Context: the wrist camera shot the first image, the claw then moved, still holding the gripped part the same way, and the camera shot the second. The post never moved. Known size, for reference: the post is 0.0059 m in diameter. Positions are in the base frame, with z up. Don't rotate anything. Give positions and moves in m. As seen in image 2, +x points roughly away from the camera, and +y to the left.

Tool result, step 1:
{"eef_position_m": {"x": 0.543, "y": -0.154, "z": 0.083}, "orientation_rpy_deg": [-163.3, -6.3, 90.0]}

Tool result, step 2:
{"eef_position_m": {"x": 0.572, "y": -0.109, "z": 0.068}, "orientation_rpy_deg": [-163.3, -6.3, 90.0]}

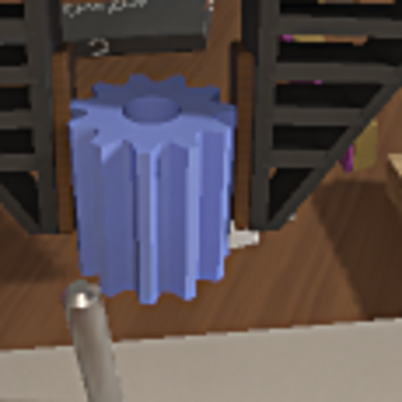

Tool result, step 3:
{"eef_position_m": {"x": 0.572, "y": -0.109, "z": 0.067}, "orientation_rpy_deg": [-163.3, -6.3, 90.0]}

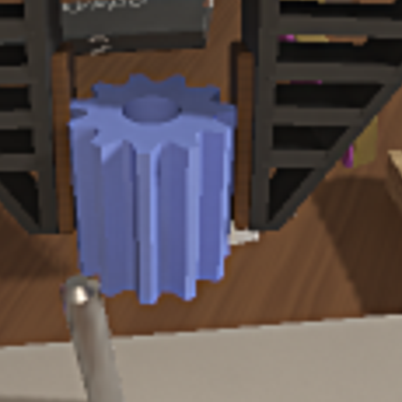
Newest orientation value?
[-163.3, -6.3, 90.0]
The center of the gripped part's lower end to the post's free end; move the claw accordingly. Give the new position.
{"x": 0.576, "y": -0.097, "z": 0.060}
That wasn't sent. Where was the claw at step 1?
{"x": 0.543, "y": -0.154, "z": 0.083}
